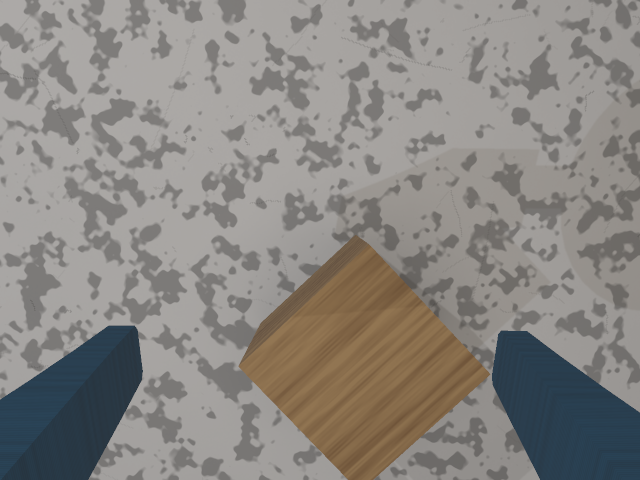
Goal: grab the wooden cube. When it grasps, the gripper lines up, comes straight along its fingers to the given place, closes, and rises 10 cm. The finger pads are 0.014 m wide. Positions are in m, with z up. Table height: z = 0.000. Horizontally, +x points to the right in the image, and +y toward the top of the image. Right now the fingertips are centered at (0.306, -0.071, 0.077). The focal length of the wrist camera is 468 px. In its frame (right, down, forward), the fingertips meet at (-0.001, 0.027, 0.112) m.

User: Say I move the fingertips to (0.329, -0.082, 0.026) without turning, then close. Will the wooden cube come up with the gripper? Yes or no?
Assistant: No

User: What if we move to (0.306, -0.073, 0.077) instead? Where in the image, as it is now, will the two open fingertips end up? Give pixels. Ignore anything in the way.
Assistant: (140, 357) and (494, 362)
